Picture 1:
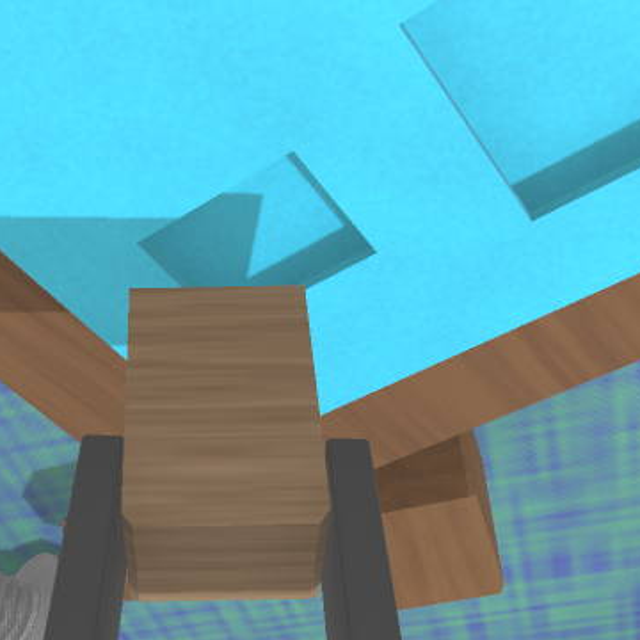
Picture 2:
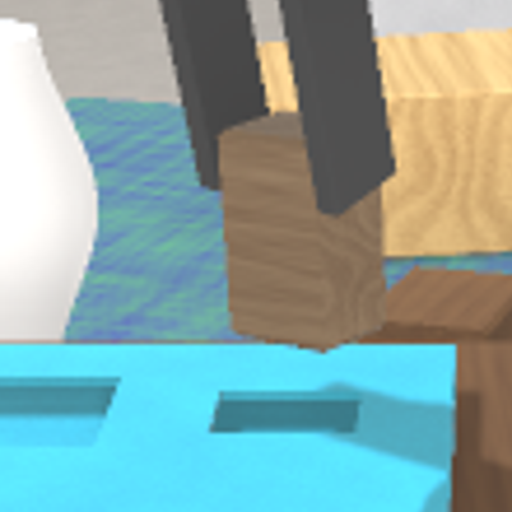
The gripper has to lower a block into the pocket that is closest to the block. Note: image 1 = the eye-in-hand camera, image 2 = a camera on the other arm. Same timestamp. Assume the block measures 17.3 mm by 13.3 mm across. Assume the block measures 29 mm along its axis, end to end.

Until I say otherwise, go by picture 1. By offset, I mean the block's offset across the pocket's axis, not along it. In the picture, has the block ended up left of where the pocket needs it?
Yes
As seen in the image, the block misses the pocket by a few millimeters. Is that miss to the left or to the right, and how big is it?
To the left, 4 mm
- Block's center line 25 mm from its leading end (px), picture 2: (299, 154)
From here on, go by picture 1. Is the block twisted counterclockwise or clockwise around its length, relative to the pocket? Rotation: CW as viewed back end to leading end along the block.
Clockwise
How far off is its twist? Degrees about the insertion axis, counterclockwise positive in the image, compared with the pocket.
-37
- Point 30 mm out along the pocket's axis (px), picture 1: (259, 460)
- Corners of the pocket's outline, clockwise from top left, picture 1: (136, 243), (293, 150), (377, 252), (226, 330)
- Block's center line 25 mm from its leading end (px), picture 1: (224, 526)
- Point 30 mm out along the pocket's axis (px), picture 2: (282, 205)
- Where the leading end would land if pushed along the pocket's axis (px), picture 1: (218, 249)
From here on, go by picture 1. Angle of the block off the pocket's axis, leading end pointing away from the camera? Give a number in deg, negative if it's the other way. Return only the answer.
0
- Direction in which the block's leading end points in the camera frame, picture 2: [0.10, 0.89, 0.45]
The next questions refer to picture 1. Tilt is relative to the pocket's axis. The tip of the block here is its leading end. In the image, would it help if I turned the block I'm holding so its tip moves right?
Yes
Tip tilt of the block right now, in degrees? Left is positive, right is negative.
+3°
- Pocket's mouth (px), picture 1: (256, 248)
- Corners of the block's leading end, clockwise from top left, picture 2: (240, 335), (294, 313), (377, 329), (323, 353)
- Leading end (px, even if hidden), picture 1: (216, 328)
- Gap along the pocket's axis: 13 mm
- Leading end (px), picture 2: (308, 332)
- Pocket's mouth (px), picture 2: (286, 410)
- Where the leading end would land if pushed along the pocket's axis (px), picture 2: (309, 416)
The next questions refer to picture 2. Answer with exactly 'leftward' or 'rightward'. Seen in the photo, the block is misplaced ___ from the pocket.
rightward
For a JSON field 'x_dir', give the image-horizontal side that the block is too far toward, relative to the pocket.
right
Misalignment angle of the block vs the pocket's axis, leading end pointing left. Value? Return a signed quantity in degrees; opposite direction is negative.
-2
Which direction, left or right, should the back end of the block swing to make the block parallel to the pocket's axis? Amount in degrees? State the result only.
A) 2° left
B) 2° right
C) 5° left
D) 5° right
B
